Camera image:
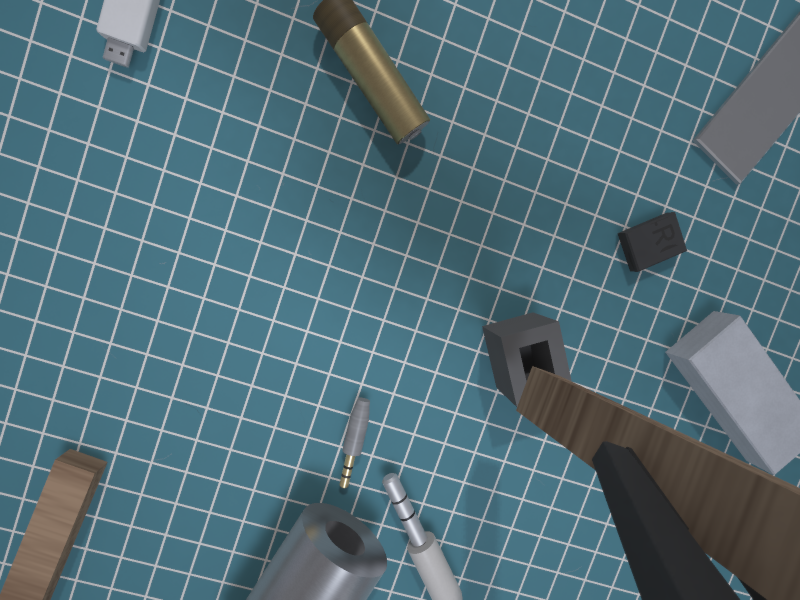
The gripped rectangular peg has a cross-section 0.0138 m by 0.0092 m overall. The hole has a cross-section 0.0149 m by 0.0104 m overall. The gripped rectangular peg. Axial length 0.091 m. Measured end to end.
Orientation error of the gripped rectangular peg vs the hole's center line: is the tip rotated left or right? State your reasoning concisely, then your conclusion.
Tip at (538, 393)
50 mm back along its center line: (651, 460)
If it were straight, that would be at (638, 470)
The difference has a component of 12.7 px right
At about 4.93 px/mm, that's 12.7 / 4.93 = 2.6 mm
Its tail end leans asin(2.6 / 50) = 3° that way, so its tip points left
Answer: Left

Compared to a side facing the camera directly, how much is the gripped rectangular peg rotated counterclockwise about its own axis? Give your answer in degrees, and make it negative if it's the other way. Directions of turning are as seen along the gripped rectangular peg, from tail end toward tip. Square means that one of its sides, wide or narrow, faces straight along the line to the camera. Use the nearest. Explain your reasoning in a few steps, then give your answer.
Across its tip, its midline runs from (529, 415) to (546, 371)
Square to the camera, that would run from (526, 413) to (549, 372)
So it's rolled about 11° counterclockwise
Answer: 11

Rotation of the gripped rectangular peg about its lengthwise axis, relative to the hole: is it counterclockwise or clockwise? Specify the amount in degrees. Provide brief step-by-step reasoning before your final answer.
Across its tip, its midline runs from (529, 415) to (546, 371)
Matched to the hole, that would run from (543, 415) to (532, 370)
So it's rolled about 35° clockwise
Answer: 35° clockwise

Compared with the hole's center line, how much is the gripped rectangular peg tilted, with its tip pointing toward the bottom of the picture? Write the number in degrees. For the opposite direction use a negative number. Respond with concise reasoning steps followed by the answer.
Tip at (538, 393)
50 mm back along its center line: (651, 460)
If it were straight, that would be at (638, 470)
The difference has a component of 8.8 px toward the top of the picture
At about 5.01 px/mm, that's 8.8 / 5.01 = 1.8 mm
Its tail end leans asin(1.8 / 50) = 2° that way, so its tip points toward the bottom of the picture
Answer: 2

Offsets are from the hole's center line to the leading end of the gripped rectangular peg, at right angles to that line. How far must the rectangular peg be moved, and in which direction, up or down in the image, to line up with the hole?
2.4 mm up
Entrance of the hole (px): (537, 364)
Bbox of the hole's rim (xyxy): [519, 340, 556, 389]
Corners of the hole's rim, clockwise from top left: (519, 348), (547, 340), (556, 380), (528, 389)
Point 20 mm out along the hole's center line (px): (563, 380)
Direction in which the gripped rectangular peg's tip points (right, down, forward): [-0.15, -0.07, 0.99]
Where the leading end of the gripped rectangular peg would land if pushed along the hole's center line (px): (510, 372)
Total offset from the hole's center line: 9.8 mm
